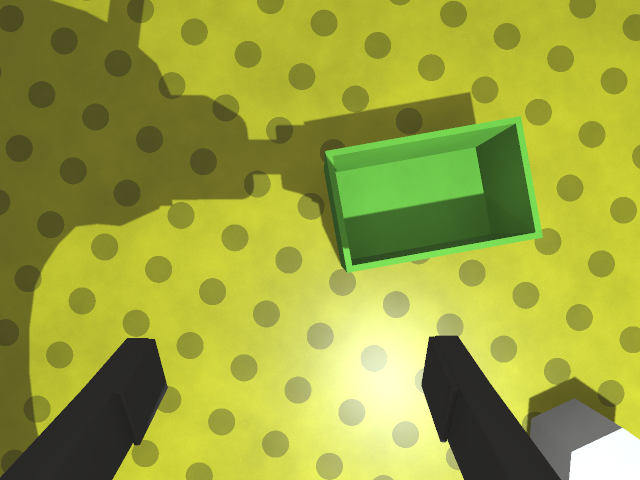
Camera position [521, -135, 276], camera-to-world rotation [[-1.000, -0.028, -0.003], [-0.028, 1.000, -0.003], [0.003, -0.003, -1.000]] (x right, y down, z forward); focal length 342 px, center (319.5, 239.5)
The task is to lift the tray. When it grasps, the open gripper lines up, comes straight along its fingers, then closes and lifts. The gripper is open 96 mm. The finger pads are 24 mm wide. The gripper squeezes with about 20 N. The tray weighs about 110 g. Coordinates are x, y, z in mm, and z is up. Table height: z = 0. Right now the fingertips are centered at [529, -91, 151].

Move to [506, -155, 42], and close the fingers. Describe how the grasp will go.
It's held firmly, and lifts cleanly.
